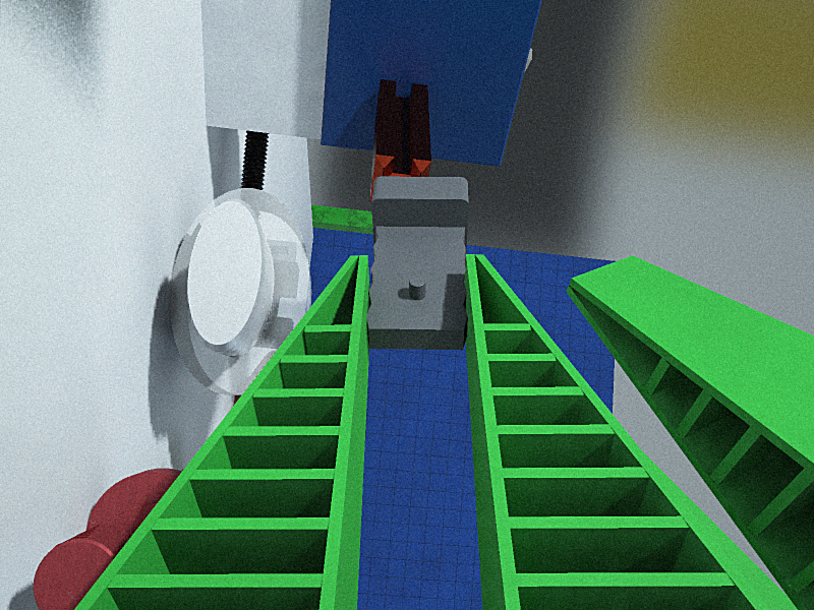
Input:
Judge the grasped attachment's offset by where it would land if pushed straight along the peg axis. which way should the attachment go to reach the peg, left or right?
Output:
left
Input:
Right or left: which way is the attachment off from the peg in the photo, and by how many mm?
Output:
Right, 4.7 mm
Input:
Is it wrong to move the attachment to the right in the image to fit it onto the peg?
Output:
Yes
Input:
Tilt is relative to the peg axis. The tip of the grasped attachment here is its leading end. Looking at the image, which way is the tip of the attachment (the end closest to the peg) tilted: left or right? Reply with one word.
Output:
right
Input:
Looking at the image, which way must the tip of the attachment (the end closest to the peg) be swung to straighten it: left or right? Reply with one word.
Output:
left
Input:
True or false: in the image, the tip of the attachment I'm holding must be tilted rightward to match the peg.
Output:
False
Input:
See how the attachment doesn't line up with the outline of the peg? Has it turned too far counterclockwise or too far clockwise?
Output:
counterclockwise
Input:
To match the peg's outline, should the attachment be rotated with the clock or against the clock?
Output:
with
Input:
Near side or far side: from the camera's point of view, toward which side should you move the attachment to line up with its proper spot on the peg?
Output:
Near side
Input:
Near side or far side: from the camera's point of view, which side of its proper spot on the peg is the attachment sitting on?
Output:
Far side
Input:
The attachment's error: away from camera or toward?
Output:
Away from the camera.
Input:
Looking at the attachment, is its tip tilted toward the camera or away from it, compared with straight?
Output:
toward
